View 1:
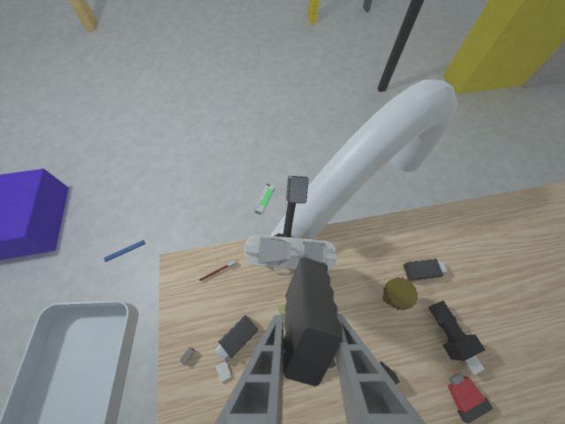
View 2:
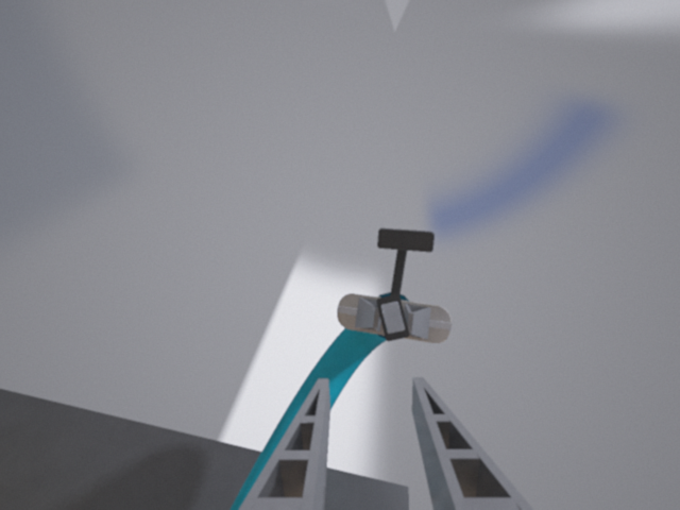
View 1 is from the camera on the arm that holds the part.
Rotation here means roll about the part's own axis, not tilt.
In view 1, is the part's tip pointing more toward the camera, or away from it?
away

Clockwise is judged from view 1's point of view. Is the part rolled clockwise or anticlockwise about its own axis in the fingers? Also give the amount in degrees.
21.1 degrees clockwise

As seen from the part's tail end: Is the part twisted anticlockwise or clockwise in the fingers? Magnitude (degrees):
21.1 degrees clockwise

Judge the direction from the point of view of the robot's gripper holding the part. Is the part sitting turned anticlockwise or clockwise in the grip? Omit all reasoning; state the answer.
clockwise
